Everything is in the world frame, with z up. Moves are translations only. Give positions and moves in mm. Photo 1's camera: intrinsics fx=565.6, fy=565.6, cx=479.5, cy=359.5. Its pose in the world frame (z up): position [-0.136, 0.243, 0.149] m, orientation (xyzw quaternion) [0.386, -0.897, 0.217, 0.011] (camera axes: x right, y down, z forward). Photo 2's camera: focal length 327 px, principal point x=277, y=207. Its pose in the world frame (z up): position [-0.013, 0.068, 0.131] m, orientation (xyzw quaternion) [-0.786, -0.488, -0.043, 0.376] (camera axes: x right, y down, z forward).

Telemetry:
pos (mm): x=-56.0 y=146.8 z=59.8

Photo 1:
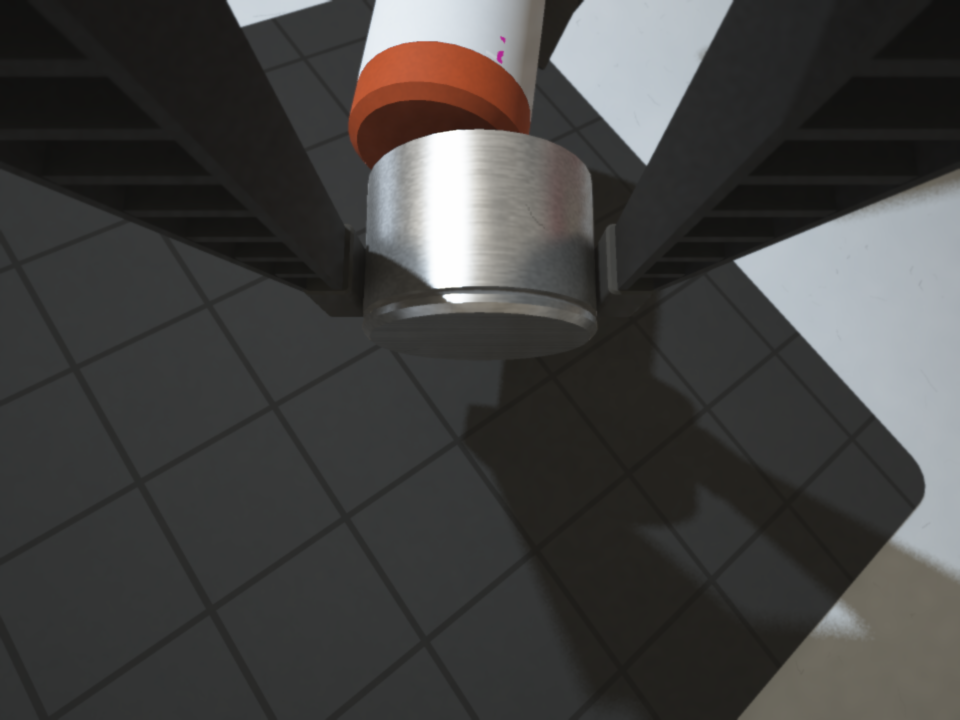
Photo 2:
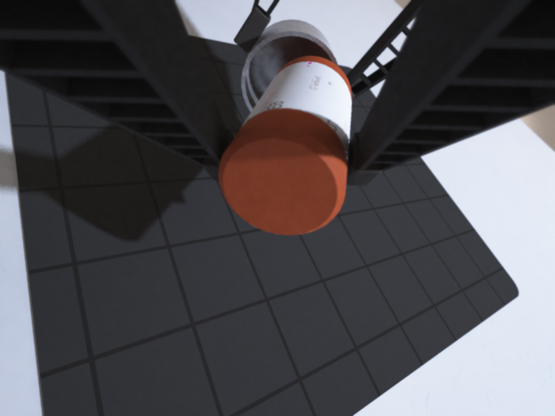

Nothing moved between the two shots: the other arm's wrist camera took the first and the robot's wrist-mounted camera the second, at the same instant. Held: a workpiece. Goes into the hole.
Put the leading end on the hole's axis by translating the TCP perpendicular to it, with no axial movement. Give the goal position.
x=-62.0 y=140.0 z=58.5
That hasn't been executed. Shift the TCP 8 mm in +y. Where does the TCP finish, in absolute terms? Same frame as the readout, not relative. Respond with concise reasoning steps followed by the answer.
Now at x=-56.0 y=146.8 z=59.8
Move by x=0.0 y=8.0 z=0.0
x: -56.0 + 0.0 = -56.0
y: 146.8 + 8.0 = 154.8
z: 59.8 + 0.0 = 59.8
Final answer: x=-56.0 y=154.8 z=59.8
